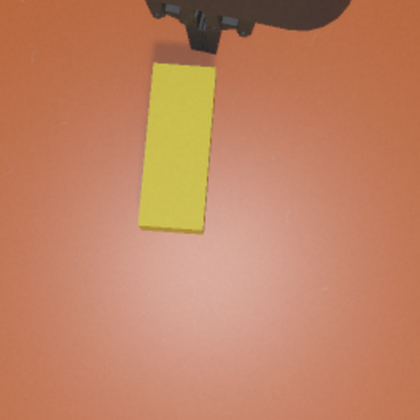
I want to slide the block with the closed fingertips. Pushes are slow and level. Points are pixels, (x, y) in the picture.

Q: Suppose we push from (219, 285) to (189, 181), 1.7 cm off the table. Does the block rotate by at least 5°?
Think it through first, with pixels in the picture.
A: In the picture, it goes mostly up.
The center of mass is at (178, 149).
The push's line passes through the center of mass.
Pushing up, through the center of mass, slides it with almost no turn.
Answer: No.
